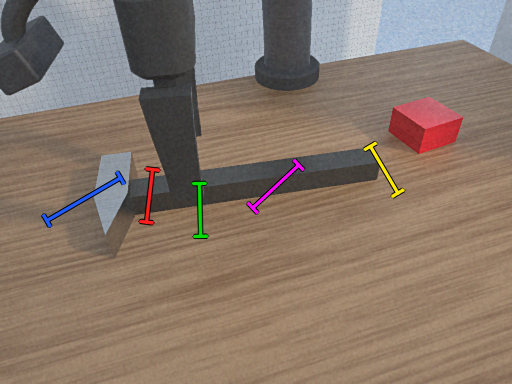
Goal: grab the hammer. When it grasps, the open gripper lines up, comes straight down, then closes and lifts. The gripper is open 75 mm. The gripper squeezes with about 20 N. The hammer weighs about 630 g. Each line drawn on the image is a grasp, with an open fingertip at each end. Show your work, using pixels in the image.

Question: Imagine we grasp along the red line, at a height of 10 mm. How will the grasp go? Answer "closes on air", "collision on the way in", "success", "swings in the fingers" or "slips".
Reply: Open fingertips: (152, 169) and (146, 222)
Way in: clear.
The fingers overlap it by 11 mm from their tips.
Width at the pads: 26 mm
Once gripped, the pads press on it head-on.
Weight: about 630 g
Center of mass: (134, 192), 13 mm horizontally from the middle of where it's gripped
The pads can hold that.
Answer: success
